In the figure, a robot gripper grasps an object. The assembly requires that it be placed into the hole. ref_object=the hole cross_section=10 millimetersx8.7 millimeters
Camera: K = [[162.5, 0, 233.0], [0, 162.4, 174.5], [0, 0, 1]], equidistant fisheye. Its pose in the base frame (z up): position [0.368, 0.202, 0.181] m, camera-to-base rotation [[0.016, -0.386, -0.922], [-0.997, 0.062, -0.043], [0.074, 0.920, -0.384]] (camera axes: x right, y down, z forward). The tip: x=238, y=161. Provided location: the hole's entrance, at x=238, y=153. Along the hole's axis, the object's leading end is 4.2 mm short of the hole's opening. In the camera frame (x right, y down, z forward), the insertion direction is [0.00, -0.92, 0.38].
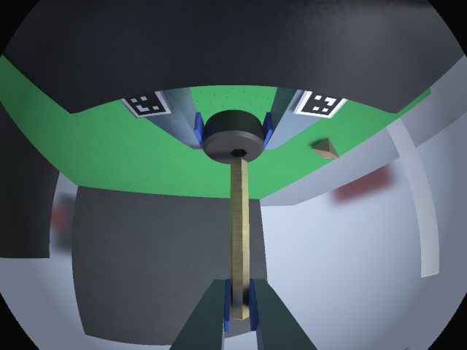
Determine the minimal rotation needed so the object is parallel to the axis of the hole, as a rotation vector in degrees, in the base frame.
[0, 0, 0]
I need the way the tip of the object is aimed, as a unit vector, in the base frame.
[0.00, -0.07, -1.00]
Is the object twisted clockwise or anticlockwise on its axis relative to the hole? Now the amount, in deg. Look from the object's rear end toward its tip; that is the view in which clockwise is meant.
Hard to tell from this view: probably between 11° anticlockwise and 39° anticlockwise. A closer look or another angle would help.
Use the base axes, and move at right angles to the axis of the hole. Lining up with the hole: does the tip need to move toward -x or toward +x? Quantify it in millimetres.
2.1 mm +x
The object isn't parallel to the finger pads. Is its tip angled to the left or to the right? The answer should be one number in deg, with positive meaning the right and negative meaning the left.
0
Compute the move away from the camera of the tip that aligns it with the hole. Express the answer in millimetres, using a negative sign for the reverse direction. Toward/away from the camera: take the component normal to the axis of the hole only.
-2.1
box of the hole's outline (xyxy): [230, 149, 247, 156]
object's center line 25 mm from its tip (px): x=239, y=205
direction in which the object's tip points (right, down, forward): [0.00, -0.92, 0.38]
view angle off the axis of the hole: 60°
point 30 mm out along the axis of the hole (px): x=239, y=206
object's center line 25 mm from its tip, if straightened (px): x=239, y=205
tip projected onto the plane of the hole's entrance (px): x=238, y=155
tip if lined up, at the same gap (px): x=238, y=159
